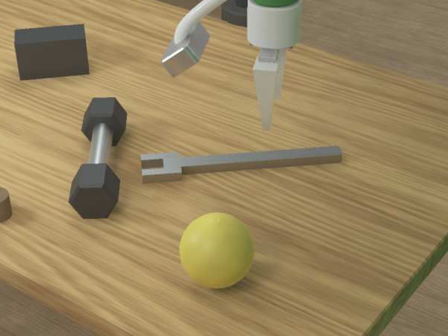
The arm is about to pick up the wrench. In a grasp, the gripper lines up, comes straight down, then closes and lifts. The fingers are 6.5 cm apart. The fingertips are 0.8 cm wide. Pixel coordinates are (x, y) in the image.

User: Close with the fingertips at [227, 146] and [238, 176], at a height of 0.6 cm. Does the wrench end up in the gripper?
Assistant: Yes.
